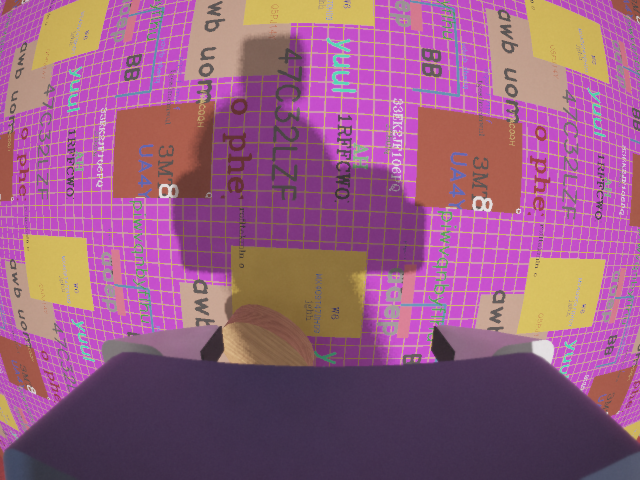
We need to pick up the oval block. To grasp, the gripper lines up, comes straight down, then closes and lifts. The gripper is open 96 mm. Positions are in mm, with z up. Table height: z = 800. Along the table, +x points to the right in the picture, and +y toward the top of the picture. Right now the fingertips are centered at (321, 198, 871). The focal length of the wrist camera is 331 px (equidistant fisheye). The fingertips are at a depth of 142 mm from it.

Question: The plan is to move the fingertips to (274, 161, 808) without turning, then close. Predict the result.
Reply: It's held firmly, and lifts cleanly.

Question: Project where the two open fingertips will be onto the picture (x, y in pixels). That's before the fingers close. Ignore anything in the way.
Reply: (192, 342) and (329, 348)
